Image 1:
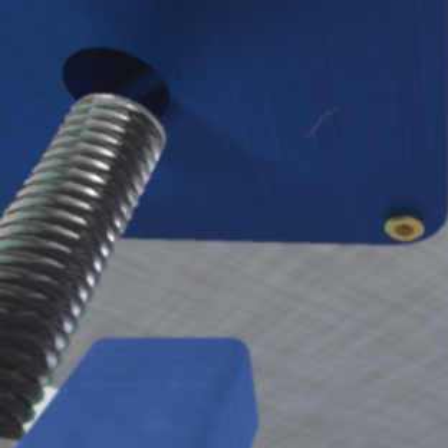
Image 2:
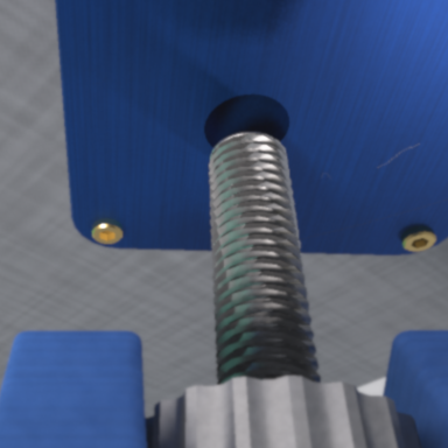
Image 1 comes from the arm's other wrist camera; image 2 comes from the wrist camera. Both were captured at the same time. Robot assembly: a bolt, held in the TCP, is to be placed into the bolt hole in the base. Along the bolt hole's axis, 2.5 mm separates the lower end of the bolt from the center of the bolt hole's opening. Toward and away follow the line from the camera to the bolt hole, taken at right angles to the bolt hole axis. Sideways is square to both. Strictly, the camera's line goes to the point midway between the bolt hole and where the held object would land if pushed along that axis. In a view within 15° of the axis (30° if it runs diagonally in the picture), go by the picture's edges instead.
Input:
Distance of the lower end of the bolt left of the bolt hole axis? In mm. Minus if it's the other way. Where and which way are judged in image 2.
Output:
0.6
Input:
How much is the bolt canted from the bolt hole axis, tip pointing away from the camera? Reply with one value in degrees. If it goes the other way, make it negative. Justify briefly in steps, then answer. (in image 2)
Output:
If it were straight, the bolt would be seen about 45° from end-on
It's seen about 44° from end-on
Its tail end leans 45 - 44 = 1° toward the camera, so its tip points away from the camera
=> 1
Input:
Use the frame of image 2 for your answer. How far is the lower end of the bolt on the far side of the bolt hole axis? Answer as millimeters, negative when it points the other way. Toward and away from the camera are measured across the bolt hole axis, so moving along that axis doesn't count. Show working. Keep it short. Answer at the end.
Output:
Image 2: tip at (247, 157), bolt hole at (246, 127)
Image 1: tip at (120, 125), bolt hole at (116, 87)
Let g be the gap along the axis, d the offset away from image 2's camera, and s the offset to the right in image 2
s ≈ -0.6 mm
In image 2 it looks 3.9 mm out along the axis: 0.68 g + 0.73 d = 3.9
In image 1 it looks 2.0 mm across the axis (right is positive): 0.77 d + 0.64 s = 2.0
Solving: g = 2.4 mm, d = 3.1 mm
=> 3.1
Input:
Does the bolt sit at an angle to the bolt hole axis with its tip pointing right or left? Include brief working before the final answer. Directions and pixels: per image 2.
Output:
Tip at (247, 157)
30 mm back along its center line: (267, 373)
If it were straight, that would be at (282, 375)
The difference has a component of 14.9 px left
At about 10.58 px/mm, that's 14.9 / 10.58 = 1.4 mm
Its tail end leans asin(1.4 / 30) = 3° that way, so its tip points right
=> right
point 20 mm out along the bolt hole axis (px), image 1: (40, 241)
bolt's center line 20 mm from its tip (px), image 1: (33, 284)
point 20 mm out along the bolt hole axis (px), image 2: (267, 252)
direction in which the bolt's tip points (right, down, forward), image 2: [0.08, -0.72, 0.69]
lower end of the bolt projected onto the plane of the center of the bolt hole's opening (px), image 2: (244, 144)
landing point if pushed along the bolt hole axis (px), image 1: (128, 109)
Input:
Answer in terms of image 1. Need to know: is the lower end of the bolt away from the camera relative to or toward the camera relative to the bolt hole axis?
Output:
away
